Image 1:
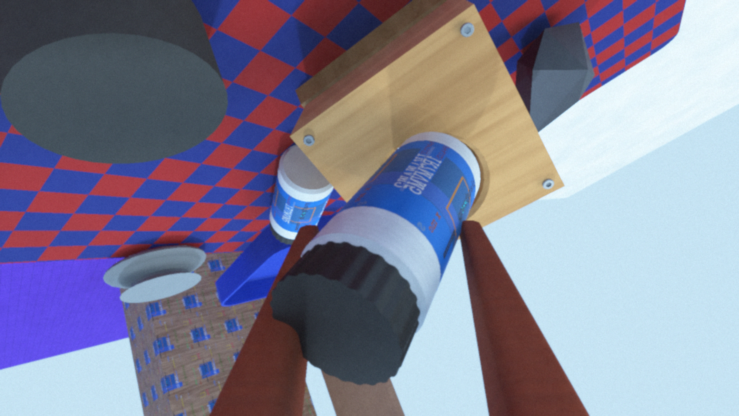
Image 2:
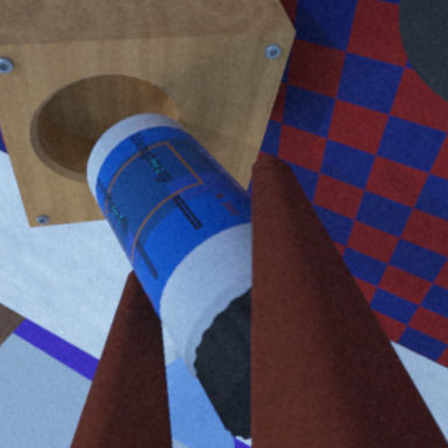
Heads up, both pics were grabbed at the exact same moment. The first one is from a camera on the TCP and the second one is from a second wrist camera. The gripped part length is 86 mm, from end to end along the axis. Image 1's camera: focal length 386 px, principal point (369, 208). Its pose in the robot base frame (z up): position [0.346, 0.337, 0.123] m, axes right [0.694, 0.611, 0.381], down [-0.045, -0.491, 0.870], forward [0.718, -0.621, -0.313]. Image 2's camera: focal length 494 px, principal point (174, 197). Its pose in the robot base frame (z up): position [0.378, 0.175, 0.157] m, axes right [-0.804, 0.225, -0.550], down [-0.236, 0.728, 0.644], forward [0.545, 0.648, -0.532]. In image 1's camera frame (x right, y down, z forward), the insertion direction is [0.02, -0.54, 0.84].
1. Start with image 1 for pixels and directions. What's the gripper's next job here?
Tilt the gripped part's tail end 21 degrees to the right and 7 degrees away from the viewer, pivoting on its leading end. Move the gripped part 9.7 mm away from the viewer. Then push it straight in.
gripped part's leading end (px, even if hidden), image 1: (435, 172)
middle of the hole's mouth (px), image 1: (431, 186)
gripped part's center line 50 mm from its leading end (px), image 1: (390, 243)
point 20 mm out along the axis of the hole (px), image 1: (437, 212)
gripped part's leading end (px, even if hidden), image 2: (139, 162)
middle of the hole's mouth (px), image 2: (110, 135)
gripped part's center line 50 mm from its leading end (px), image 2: (213, 261)
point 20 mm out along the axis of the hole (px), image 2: (117, 185)
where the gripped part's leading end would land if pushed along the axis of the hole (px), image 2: (136, 146)
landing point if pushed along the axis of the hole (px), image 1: (433, 164)

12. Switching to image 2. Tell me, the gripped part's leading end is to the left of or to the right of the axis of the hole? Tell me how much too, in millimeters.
right, 7.7 mm

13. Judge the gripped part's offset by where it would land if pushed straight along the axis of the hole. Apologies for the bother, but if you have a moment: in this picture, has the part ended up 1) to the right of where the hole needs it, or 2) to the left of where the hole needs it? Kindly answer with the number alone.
1
